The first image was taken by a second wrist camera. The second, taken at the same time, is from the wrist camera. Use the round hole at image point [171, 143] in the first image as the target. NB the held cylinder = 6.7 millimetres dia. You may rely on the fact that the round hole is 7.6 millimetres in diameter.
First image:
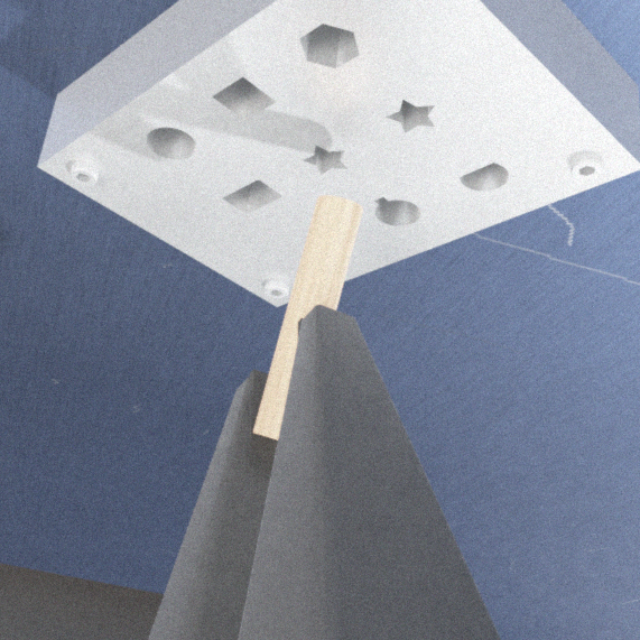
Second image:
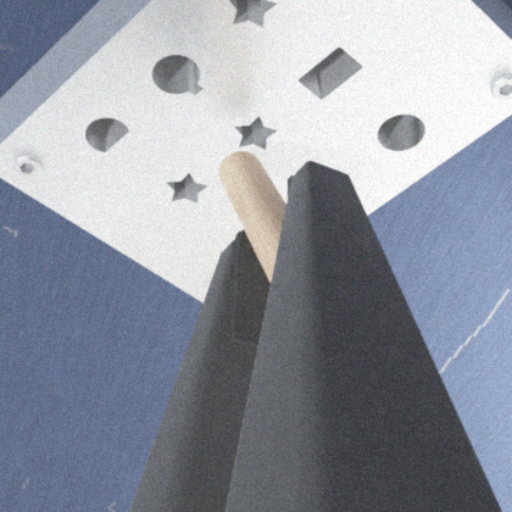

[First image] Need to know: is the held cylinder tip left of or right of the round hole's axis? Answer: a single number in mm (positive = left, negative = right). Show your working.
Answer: Tip at (340, 203), round hole at (171, 143)
Gap along the axis ≈ 8.0 mm
Pushed straight in, it lands at (345, 158)
Its miss has a component of 173.7 px right
Scale that way ≈ 6.76 px/mm
Offset = 173.7 / 6.76 = 25.7 mm
Answer: -25.7
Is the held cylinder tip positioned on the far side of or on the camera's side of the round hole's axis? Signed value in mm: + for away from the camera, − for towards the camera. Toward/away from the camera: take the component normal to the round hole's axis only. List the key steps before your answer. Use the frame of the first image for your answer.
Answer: The first image: tip at (340, 203), round hole at (171, 143)
The second image: tip at (240, 171), round hole at (401, 132)
Let g be the gap along the axis, d the offset away from the first image's camera, and s the offset to the right in the first image
s ≈ 25.7 mm
In the first image it looks 3.0 mm out along the axis: 0.8 g + 0.6 d - 0.07 s = 3.0
In the second image it looks -0.4 mm out along the axis: 0.65 g - 0.7 d - 0.29 s = -0.4
Solving: g = 8.0 mm, d = -2.7 mm
Answer: -2.7
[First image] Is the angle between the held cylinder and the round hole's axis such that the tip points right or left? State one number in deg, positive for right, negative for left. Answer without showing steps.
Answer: 7
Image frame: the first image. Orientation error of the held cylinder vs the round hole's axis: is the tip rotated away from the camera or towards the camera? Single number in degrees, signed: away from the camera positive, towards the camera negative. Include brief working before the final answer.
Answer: If it were straight, the held cylinder would be seen about 55° from end-on
It's seen about 75° from end-on
Its rear end leans 75 - 55 = 20° away from the camera, so its tip points towards the camera
Answer: -20
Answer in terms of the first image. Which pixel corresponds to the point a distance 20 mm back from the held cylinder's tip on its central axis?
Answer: (303, 337)
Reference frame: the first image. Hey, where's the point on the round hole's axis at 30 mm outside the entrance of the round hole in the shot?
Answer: (135, 320)
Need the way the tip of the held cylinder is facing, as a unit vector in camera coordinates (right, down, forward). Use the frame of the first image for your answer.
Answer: [0.27, -0.96, 0.10]
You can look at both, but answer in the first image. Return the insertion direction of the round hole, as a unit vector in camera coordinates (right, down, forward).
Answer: [0.13, -0.89, 0.44]
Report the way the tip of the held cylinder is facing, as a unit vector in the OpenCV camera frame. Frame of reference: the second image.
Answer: [-0.18, -0.38, 0.91]
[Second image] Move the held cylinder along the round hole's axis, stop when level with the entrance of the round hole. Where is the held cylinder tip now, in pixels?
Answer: (237, 138)
